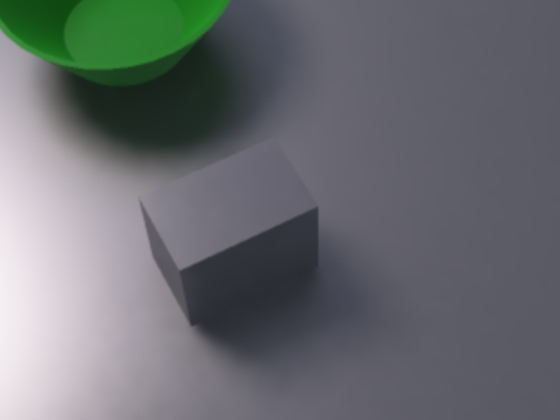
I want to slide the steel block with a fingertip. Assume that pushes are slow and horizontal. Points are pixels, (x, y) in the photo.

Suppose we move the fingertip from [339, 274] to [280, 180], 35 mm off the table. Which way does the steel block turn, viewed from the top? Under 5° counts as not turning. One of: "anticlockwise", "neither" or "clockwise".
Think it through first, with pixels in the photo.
In the photo, it goes mostly up.
The center of mass is at [232, 232]. Projected to the push's height, it's at [231, 226].
The push's line passes right of the center of mass.
Pushing up, right of the center of mass, turns it counterclockwise.
Answer: anticlockwise
